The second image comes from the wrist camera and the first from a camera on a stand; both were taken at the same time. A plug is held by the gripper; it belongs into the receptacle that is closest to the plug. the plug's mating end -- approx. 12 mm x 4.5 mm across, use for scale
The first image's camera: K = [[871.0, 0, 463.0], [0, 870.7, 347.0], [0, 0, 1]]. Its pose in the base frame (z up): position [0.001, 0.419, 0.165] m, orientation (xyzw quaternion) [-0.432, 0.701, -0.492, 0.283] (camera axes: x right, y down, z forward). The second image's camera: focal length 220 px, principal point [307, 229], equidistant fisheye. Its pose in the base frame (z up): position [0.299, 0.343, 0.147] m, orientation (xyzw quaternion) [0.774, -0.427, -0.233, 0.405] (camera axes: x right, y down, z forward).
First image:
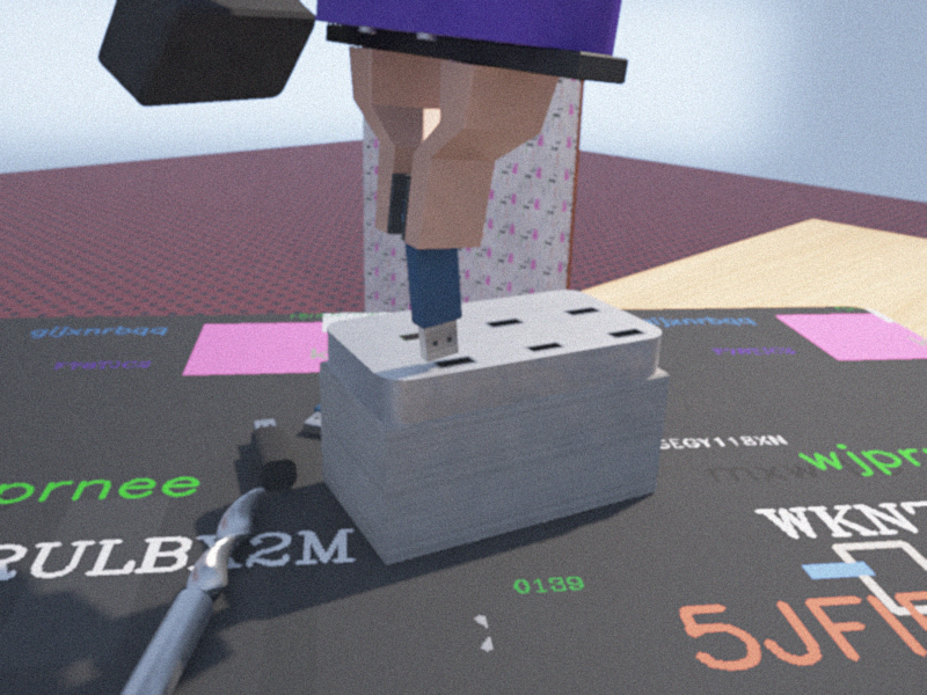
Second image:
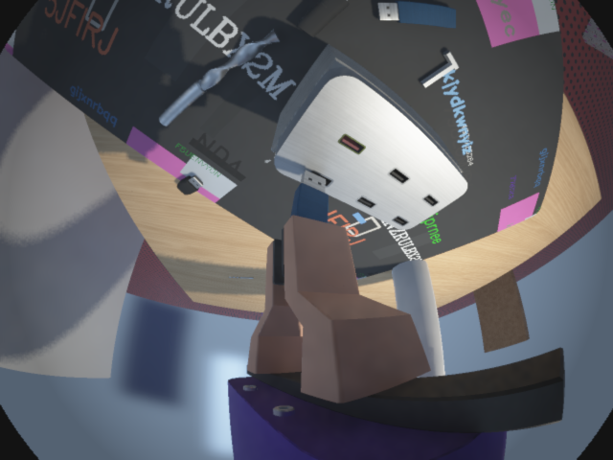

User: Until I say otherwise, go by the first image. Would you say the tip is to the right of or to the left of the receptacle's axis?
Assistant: left
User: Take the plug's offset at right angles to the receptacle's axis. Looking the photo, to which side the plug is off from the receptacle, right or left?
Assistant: Left
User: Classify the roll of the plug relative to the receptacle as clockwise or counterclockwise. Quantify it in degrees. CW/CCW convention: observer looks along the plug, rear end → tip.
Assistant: 5° counterclockwise
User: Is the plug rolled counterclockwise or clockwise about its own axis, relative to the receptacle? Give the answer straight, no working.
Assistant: counterclockwise
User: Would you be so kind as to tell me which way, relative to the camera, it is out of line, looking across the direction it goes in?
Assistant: Toward the camera
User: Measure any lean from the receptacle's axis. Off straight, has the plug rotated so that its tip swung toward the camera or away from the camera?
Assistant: Away from the camera
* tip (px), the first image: [439, 355]
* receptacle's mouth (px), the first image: [454, 362]
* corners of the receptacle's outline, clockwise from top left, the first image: [433, 362], [468, 356], [475, 362], [440, 368]
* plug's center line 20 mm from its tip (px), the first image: [435, 297]
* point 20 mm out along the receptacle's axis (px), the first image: [456, 303]
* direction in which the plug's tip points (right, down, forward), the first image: [0.06, 0.92, 0.38]
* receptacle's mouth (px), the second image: [319, 179]
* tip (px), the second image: [313, 177]
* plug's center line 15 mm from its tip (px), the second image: [311, 197]
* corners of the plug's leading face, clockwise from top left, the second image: [305, 169], [325, 179], [321, 184], [301, 175]
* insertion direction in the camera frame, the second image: [0.01, -0.83, 0.56]
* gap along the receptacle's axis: 2.6 mm
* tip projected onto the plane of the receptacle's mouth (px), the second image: [313, 173]
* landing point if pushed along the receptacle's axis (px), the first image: [439, 363]
